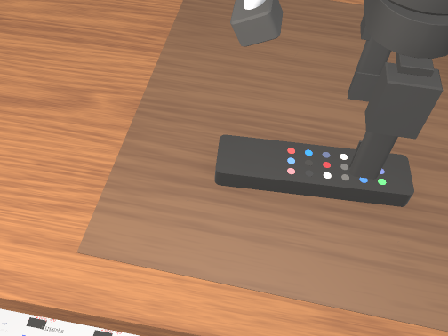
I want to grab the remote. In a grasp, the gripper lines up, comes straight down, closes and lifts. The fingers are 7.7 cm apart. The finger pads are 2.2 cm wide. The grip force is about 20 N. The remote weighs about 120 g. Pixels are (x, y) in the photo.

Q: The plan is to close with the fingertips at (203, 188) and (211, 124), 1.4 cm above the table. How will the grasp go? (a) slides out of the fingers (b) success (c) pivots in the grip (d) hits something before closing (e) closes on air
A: a
